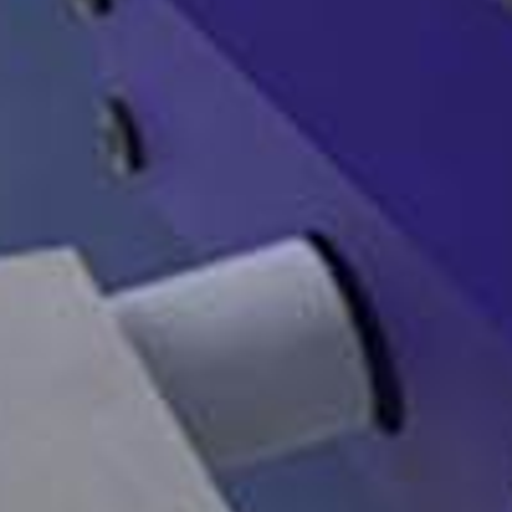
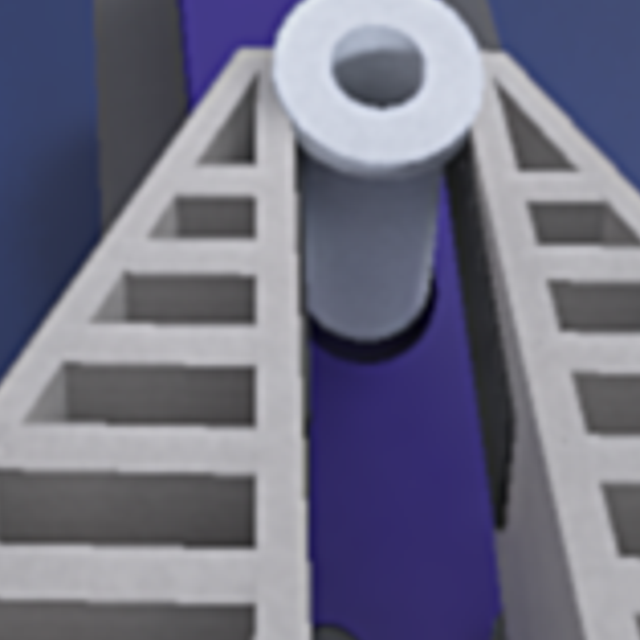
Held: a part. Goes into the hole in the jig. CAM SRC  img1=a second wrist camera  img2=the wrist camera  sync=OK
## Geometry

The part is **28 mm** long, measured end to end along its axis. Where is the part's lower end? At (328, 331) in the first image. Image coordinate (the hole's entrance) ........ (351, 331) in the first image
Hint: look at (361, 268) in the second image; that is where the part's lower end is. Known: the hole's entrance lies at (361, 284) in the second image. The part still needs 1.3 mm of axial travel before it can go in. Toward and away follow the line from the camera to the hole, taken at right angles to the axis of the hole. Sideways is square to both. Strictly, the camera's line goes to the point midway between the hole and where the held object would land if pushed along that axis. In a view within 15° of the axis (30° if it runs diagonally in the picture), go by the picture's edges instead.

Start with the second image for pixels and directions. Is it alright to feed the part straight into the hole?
No. Swing the part's back end 2° toward the camera, pivoting on its tip. Move the part 0.0007 m toward the camera. Then slide it straight in.
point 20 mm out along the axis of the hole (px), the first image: (58, 435)
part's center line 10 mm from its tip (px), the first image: (181, 378)
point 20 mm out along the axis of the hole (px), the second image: (373, 157)
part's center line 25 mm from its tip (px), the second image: (375, 93)
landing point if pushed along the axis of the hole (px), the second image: (360, 276)
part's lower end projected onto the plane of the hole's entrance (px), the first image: (346, 324)
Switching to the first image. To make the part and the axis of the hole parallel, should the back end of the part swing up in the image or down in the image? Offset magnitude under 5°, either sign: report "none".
none
